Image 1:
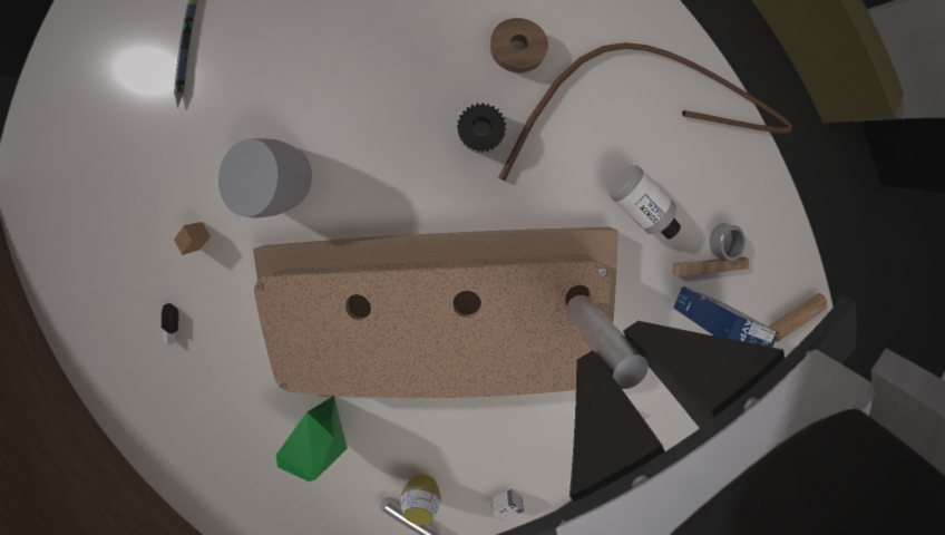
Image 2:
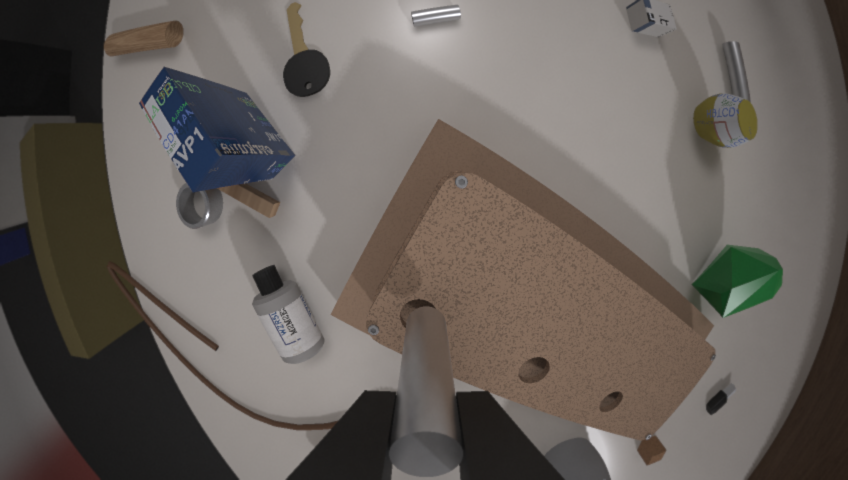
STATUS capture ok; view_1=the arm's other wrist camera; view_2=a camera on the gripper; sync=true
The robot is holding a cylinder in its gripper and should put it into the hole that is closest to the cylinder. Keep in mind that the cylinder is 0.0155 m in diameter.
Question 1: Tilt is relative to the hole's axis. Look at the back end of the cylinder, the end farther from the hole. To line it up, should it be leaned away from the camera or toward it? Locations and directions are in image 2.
Away

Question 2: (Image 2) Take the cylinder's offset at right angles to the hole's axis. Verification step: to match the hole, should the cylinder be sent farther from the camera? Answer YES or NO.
YES

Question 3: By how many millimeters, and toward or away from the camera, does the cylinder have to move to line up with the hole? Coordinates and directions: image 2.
1 mm away from the camera.

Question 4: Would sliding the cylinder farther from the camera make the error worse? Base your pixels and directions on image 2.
No

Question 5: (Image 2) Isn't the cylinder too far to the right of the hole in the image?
Yes

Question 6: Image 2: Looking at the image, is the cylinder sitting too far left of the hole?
No
